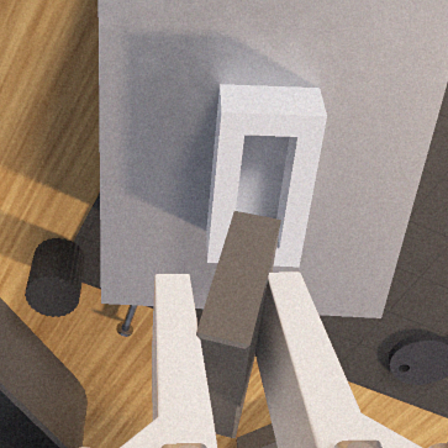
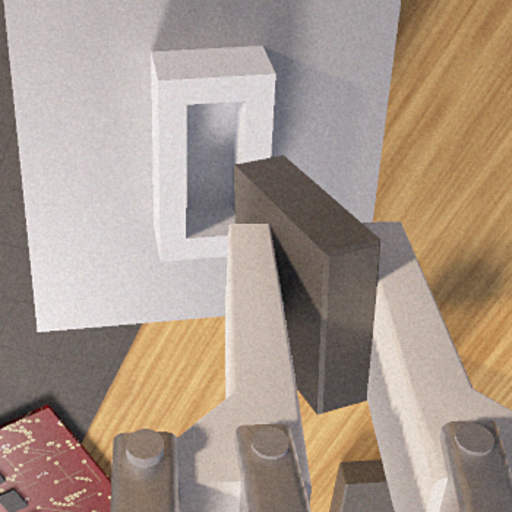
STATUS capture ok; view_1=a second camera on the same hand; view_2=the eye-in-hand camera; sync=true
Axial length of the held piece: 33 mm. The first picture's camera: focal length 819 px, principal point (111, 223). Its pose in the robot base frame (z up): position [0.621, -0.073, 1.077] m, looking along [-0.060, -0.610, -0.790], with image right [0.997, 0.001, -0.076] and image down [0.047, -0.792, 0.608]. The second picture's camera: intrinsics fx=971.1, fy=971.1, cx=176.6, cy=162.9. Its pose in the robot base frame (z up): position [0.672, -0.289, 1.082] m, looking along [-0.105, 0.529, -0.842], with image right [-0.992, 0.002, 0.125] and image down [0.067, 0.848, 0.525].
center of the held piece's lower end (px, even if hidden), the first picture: (250, 263)
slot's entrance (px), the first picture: (262, 194)
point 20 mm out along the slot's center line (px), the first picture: (269, 249)
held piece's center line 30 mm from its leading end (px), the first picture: (220, 376)
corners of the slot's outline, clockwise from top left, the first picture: (244, 134), (297, 136), (279, 249), (231, 246)
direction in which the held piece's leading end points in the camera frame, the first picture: [0.31, -0.67, 0.68]
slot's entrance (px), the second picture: (215, 172)
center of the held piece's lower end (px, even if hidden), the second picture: (257, 232)
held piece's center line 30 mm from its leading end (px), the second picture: (339, 320)
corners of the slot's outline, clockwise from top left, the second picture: (186, 104), (246, 100), (240, 234), (186, 238)
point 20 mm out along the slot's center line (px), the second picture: (232, 230)
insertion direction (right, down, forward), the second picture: [-0.12, -0.53, 0.84]
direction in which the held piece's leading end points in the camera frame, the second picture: [-0.35, -0.39, 0.85]
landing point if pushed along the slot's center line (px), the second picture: (234, 164)
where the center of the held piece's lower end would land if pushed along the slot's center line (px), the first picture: (245, 199)

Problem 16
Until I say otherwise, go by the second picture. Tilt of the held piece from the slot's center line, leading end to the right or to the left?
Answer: left

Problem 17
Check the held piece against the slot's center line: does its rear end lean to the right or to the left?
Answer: right

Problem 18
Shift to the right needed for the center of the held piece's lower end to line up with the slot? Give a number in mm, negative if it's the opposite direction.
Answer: -4.2

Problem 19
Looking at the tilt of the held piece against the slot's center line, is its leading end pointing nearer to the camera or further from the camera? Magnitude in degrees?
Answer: further, 3 deg

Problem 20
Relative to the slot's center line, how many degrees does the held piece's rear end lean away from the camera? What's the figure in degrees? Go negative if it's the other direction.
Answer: -3

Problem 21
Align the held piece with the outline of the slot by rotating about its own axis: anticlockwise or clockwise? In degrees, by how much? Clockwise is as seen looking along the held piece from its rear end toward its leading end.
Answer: 0 deg
